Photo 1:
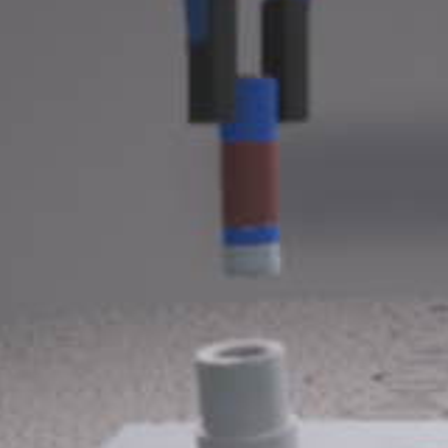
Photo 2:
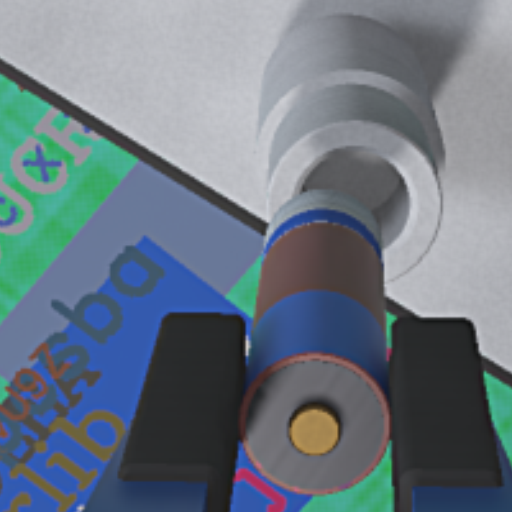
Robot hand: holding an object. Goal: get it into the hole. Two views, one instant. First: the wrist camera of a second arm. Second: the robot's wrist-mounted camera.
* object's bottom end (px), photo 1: [251, 273]
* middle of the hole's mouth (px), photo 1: [239, 350]
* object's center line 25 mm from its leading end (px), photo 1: [248, 176]
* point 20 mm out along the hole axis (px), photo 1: [233, 274]
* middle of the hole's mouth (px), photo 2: [354, 206]
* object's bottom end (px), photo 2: [323, 244]
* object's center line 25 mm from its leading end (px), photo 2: [319, 323]
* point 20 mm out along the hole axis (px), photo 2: [360, 259]
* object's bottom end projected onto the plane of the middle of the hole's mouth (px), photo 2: [321, 194]
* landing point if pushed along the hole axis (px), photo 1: [257, 347]

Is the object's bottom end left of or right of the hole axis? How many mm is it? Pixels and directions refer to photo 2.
4.3 mm left

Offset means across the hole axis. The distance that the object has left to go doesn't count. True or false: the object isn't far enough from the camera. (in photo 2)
True

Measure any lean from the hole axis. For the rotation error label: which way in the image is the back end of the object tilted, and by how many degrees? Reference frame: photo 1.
Right, 2°

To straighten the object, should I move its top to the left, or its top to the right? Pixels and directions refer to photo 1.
Top to the left

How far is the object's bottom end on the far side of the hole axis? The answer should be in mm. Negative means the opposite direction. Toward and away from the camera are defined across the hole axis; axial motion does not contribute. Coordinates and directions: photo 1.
1.3
